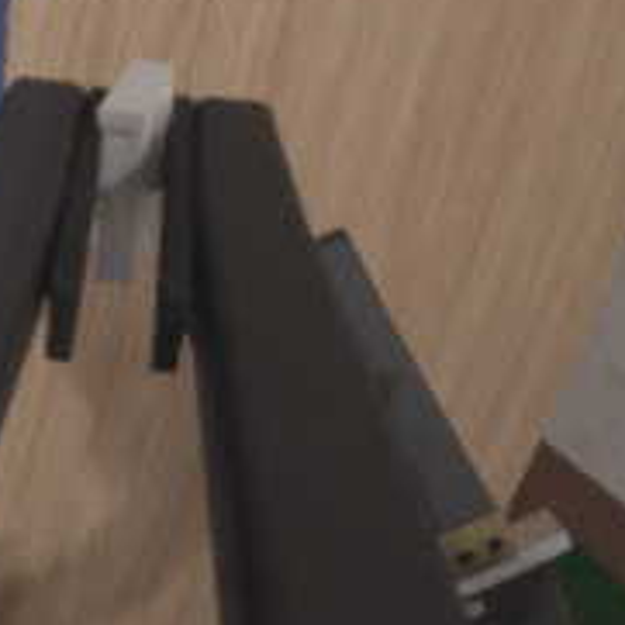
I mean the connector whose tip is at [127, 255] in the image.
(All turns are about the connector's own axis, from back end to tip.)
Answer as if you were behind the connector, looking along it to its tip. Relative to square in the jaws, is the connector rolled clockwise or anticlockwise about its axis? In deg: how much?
10° clockwise
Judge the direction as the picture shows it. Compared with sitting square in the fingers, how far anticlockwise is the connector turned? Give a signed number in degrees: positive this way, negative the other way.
-10
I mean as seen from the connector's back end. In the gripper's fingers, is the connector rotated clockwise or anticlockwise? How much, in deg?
10° clockwise
